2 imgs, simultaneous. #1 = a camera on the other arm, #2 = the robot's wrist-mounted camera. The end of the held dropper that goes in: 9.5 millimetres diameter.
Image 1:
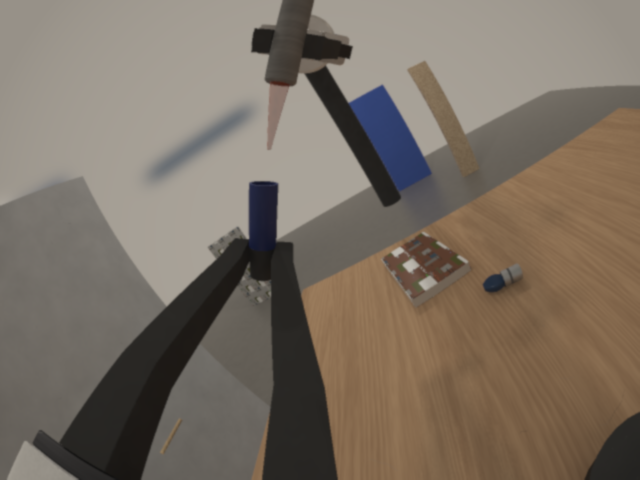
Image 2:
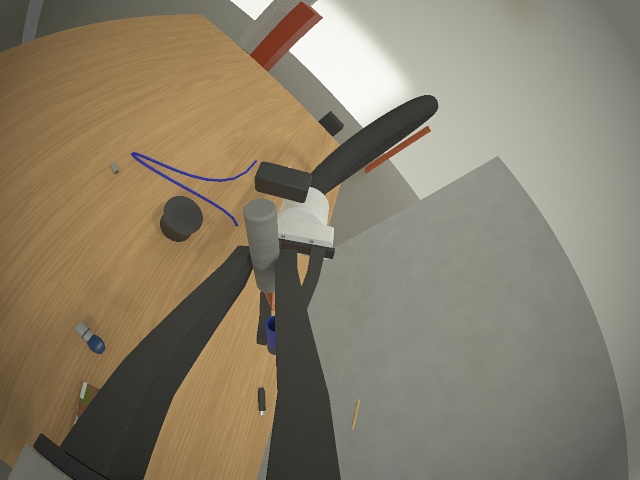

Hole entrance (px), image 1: (263, 183)
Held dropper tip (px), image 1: (268, 149)
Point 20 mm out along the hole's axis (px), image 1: (265, 143)
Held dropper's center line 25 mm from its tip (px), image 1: (277, 99)
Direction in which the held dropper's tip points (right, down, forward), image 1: [-0.17, 0.93, 0.34]
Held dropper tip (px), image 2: (273, 309)
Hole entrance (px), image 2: (275, 324)
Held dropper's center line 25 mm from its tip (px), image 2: (270, 290)
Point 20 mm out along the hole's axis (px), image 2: (275, 312)
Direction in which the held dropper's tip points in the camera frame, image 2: [-0.08, 0.71, 0.70]
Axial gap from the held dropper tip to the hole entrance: 1.7 cm
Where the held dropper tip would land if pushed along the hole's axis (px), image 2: (273, 320)
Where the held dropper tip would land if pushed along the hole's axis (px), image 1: (267, 184)
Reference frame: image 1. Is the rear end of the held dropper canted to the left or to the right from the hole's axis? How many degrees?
5° right
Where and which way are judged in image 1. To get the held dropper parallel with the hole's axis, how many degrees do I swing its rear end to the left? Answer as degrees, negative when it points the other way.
5
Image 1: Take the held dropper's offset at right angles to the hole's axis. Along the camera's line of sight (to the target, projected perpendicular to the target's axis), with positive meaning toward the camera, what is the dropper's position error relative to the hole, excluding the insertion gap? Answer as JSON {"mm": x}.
{"mm": 3}
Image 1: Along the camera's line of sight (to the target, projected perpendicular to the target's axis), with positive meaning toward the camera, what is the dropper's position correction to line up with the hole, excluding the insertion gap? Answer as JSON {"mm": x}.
{"mm": -3}
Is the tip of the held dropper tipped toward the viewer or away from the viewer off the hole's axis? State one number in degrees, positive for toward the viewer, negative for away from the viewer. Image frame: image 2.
1
